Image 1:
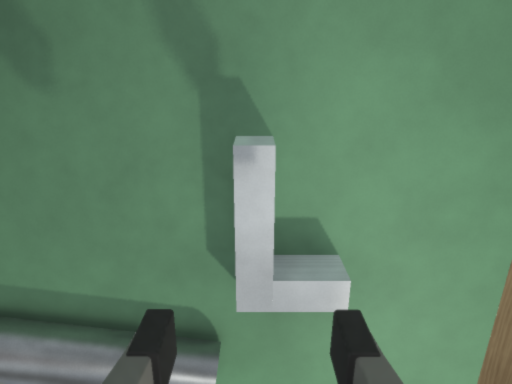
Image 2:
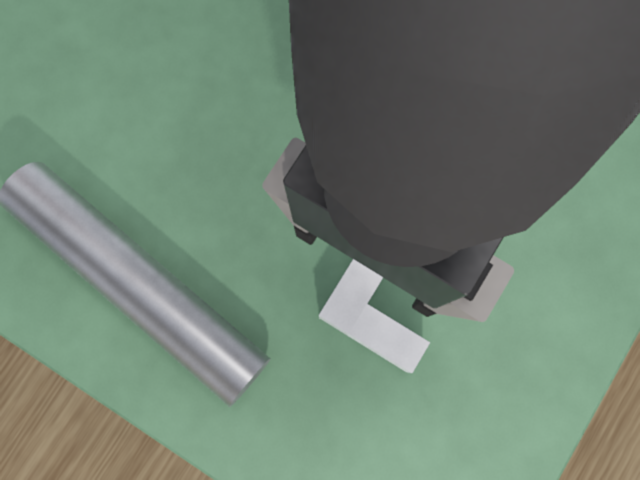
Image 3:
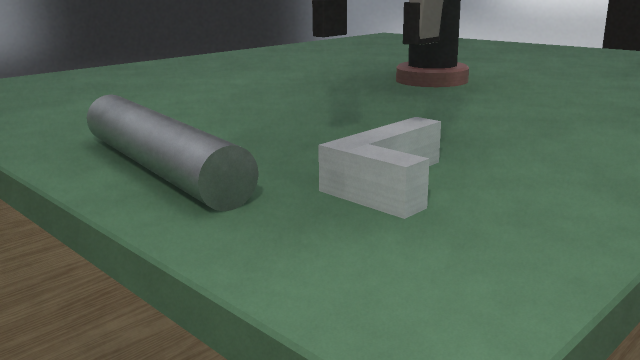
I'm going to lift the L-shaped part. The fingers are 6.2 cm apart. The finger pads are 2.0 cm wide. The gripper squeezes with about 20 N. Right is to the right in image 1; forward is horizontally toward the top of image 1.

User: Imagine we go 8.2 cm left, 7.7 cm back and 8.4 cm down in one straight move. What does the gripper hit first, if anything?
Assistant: The steel rod
